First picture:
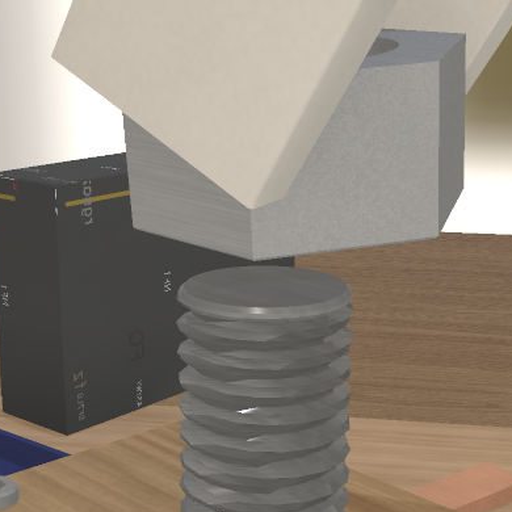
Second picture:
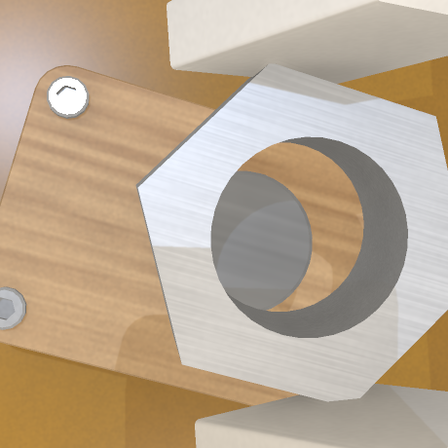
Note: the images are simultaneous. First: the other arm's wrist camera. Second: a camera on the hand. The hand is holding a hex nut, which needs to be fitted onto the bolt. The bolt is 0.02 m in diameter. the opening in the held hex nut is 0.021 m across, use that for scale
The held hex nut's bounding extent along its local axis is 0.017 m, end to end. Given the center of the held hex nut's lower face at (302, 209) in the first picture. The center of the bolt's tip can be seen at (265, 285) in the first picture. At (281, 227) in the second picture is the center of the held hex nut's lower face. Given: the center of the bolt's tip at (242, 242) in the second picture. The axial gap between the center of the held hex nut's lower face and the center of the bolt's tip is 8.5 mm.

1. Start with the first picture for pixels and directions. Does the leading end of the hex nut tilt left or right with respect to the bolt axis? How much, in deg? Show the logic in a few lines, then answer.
Leading end at (302, 209)
10 mm back along its center line: (299, 117)
If it were straight, that would be at (304, 116)
The difference has a component of 5.3 px left
At about 9.52 px/mm, that's 5.3 / 9.52 = 0.6 mm
Its tail end leans asin(0.6 / 10) = 3° that way, so its leading end points right
Answer: 3° right
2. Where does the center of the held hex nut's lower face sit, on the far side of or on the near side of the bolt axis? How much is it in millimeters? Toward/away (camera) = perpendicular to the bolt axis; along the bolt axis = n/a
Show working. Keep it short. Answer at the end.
Leading end at (302, 209), bolt at (265, 285)
Gap along the axis ≈ 8.5 mm
Pushed straight on, it lands at (301, 286)
Its miss has a component of 0.4 px to the near side
Scale that way ≈ 2.31 px/mm
Offset = 0.4 / 2.31 = 0.2 mm
Answer: 0.2 mm to the near side
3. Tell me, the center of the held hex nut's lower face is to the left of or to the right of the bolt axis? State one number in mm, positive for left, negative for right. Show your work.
Leading end at (302, 209), bolt at (265, 285)
Gap along the axis ≈ 8.5 mm
Pushed straight on, it lands at (301, 286)
Its miss has a component of 36.2 px right
Scale that way ≈ 9.06 px/mm
Offset = 36.2 / 9.06 = 4.0 mm
Answer: -4.0
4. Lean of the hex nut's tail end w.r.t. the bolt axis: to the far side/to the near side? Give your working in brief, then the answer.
If it were straight, the hex nut would be seen about 79° from end-on
It's seen about 75° from end-on
Its tail end leans 79 - 75 = 4° to the near side, so its leading end points to the far side
Answer: near side
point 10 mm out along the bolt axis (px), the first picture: (266, 195)
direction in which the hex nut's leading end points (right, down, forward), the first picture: [0.06, 0.93, 0.37]
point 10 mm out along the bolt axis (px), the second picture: (255, 242)
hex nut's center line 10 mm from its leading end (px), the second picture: (297, 233)
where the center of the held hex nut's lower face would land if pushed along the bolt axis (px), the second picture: (269, 229)
